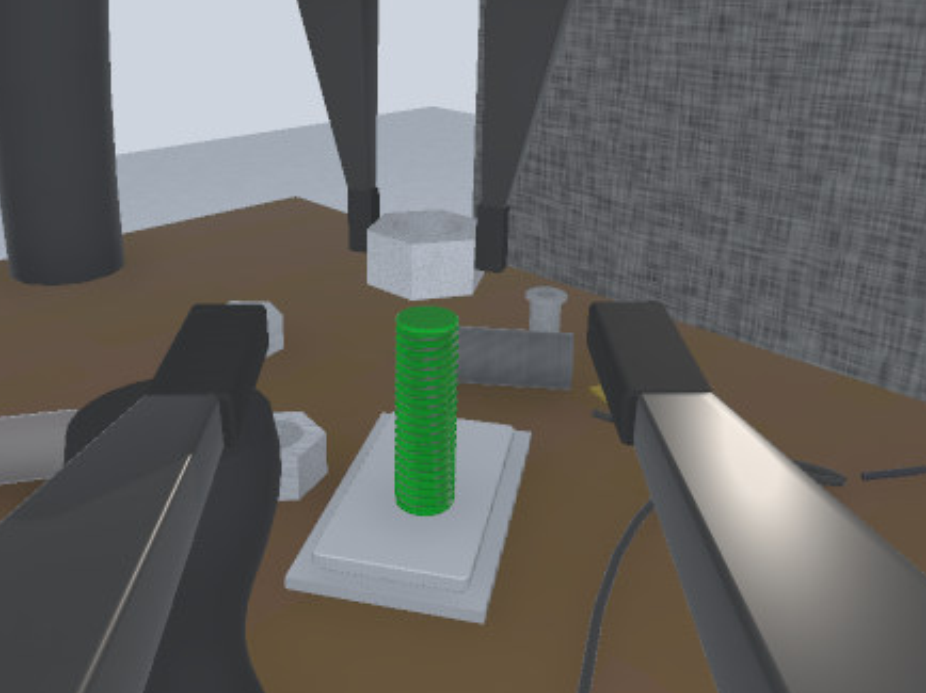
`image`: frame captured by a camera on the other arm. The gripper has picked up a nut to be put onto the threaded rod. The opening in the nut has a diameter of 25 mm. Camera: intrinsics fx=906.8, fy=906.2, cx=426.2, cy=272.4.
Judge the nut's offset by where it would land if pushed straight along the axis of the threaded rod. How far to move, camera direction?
6.0 mm toward the camera.
